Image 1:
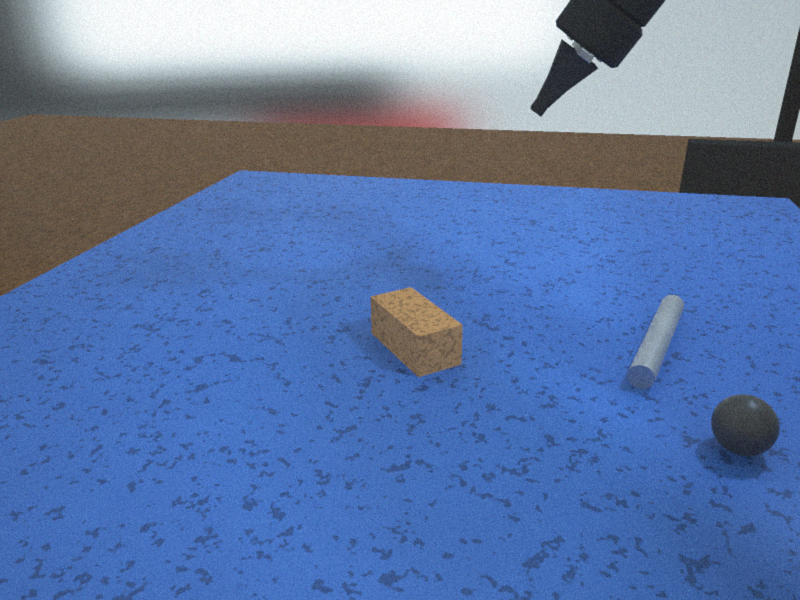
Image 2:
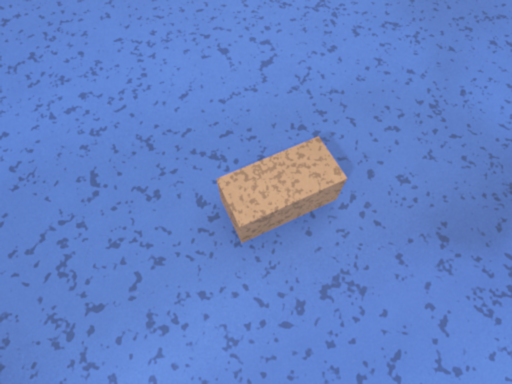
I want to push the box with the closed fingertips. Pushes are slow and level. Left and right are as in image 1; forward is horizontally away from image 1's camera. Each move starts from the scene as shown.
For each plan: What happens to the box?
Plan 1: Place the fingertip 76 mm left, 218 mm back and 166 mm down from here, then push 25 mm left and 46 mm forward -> It slides along with almost no turn.
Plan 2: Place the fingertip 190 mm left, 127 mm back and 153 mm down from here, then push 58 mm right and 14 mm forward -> It slides, and turns clockwise by about 40° (seen from above).
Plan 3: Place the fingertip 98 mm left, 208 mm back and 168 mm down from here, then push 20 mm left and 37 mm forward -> It slides, and turns clockwise by about 10° (seen from above).
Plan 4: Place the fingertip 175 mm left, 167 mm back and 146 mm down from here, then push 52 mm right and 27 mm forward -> It slides along with almost no turn.
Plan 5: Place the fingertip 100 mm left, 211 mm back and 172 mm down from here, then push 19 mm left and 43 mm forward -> It slides, and turns clockwise by about 10° (seen from above).
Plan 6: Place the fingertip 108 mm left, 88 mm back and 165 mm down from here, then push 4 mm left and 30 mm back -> It slides, and turns counterclockwise by about 15° (seen from above).
